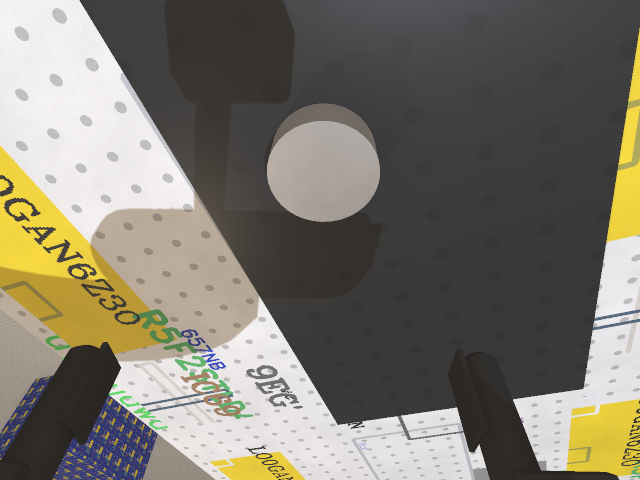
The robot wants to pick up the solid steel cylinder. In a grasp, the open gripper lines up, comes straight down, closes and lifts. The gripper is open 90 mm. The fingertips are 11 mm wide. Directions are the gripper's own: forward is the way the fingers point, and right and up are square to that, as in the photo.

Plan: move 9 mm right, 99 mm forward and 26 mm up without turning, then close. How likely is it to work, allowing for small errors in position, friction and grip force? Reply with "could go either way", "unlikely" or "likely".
unlikely
